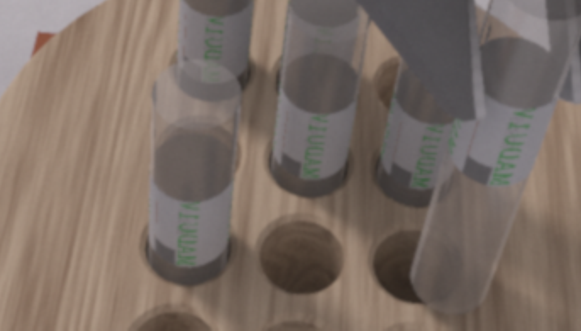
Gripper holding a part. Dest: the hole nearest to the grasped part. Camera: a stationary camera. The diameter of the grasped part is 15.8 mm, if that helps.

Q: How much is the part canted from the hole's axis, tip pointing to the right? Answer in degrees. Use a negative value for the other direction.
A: -1.0

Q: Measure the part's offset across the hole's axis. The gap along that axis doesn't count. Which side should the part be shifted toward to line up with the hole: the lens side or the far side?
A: the far side

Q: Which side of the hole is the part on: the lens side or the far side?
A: the lens side
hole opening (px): [415, 263]
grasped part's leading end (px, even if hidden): [448, 281]
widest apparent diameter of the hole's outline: 85 px
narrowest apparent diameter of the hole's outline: 72 px
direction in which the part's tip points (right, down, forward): [-0.15, 0.72, 0.67]
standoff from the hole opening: 1.3 mm
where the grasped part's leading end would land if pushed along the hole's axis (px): [447, 285]
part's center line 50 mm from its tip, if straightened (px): [494, 128]
